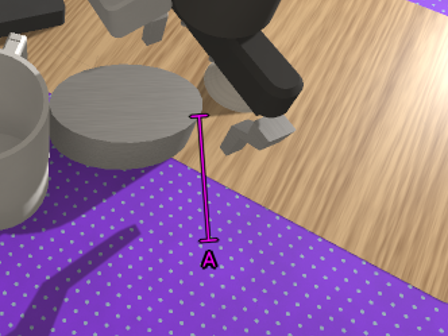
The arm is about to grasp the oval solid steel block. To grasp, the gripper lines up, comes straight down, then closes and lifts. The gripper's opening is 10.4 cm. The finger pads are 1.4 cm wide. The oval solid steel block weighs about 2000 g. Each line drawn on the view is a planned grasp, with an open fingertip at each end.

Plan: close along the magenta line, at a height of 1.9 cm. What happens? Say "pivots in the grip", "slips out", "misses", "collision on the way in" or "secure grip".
collision on the way in
